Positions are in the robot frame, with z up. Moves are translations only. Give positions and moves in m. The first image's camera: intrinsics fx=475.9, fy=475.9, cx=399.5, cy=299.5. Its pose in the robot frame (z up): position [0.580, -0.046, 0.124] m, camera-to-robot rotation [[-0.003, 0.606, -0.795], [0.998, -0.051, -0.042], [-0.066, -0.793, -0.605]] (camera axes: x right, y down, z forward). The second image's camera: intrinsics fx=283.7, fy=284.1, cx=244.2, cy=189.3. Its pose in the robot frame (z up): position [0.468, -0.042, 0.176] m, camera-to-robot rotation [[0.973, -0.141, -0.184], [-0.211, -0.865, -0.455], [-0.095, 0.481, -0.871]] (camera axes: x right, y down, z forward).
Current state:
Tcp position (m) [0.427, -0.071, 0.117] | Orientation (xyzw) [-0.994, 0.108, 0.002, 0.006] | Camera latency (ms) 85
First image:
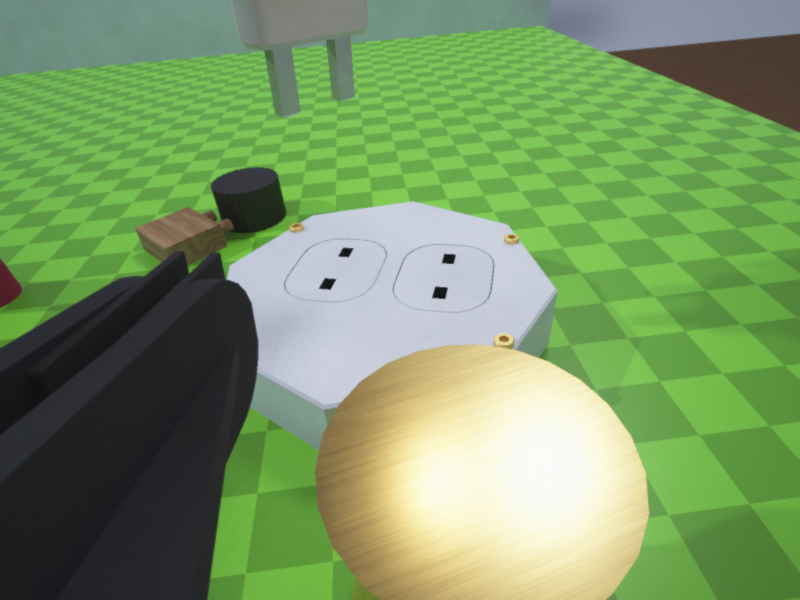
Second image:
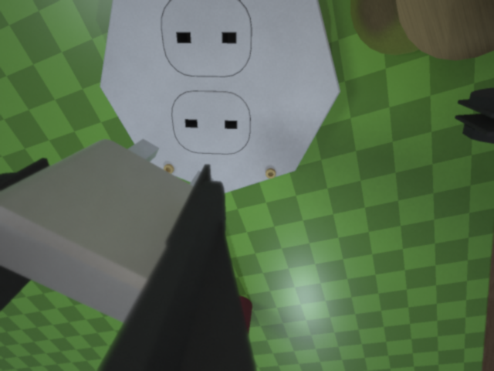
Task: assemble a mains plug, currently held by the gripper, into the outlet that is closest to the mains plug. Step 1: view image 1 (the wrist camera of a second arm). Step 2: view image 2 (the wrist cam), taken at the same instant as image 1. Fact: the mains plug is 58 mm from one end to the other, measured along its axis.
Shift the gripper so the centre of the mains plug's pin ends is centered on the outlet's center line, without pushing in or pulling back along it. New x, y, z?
[0.427, -0.074, 0.117]
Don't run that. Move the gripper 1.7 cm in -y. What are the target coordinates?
[0.427, -0.088, 0.117]
